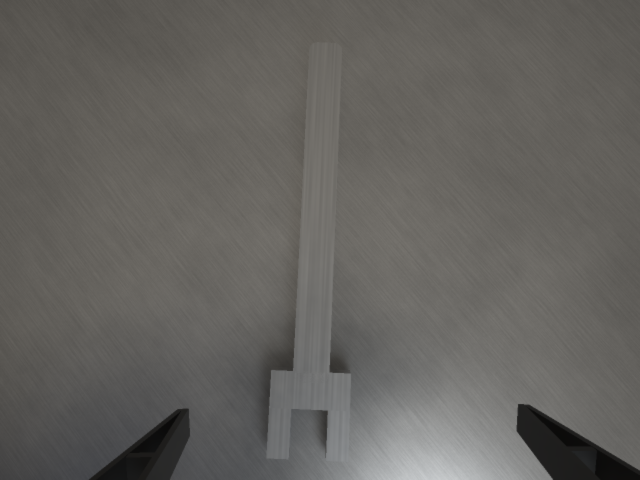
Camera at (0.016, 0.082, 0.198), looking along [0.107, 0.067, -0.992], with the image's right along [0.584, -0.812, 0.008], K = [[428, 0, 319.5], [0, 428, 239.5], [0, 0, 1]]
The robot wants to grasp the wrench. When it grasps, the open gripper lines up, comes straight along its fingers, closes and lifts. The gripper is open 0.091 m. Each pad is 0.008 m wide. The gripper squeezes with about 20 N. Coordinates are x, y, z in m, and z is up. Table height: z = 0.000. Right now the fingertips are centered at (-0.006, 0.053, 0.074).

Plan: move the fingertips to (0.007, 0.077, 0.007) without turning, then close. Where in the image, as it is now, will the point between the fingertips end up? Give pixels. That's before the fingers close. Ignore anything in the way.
(312, 316)

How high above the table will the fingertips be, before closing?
0.007 m

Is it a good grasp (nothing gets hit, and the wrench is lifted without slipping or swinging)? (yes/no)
yes

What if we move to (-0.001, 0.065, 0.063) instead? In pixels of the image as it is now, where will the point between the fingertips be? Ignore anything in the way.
(329, 371)
